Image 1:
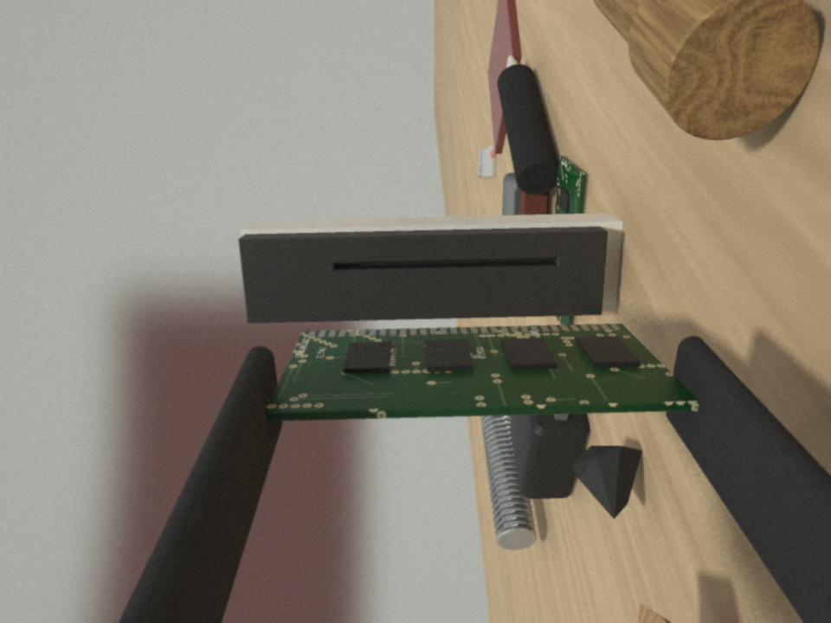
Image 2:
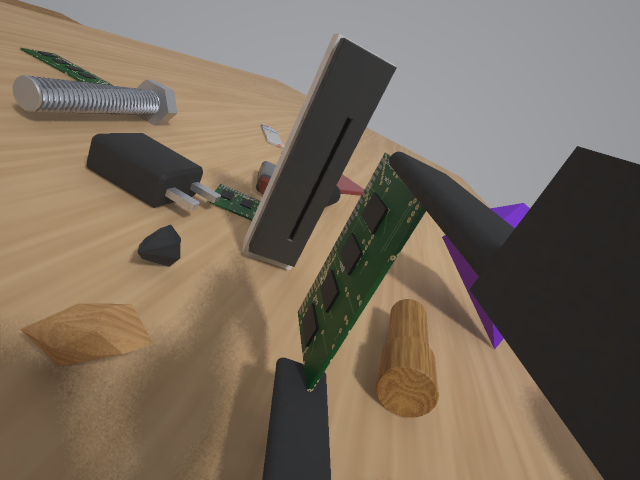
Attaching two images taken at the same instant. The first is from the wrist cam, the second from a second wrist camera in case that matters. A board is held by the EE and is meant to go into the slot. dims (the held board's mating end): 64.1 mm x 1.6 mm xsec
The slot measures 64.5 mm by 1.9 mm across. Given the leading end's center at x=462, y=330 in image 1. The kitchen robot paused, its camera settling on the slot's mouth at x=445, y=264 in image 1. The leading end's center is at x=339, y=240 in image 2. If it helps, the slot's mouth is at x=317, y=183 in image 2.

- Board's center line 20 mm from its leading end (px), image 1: x=472, y=369
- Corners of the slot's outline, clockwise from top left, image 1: x=336, y=263, x=554, y=259, x=554, y=265, x=337, y=270
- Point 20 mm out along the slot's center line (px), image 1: x=450, y=282
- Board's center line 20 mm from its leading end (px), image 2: x=351, y=272
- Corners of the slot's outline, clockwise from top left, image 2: x=346, y=119, x=350, y=121, x=292, y=239, x=289, y=237
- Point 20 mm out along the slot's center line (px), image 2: x=323, y=199
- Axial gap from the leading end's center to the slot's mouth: 57 mm
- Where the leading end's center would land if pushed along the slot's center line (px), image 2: x=318, y=183
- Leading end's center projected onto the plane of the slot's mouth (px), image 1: x=445, y=264
